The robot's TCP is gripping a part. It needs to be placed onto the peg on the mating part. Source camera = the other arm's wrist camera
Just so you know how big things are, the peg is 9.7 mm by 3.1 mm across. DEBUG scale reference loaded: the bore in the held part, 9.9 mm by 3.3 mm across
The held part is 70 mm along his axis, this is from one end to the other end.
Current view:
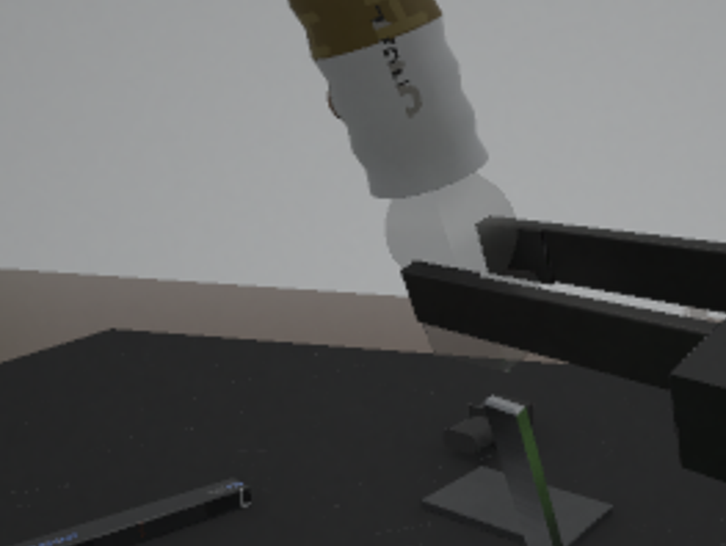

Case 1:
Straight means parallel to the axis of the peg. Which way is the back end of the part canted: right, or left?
It's canted left.
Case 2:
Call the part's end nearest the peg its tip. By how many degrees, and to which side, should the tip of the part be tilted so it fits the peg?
4.4° to the left
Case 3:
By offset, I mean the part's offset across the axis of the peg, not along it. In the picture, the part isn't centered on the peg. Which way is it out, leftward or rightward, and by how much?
Rightward, 1 mm
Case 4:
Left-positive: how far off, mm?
-1 mm
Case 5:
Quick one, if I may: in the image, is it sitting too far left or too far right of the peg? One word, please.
right
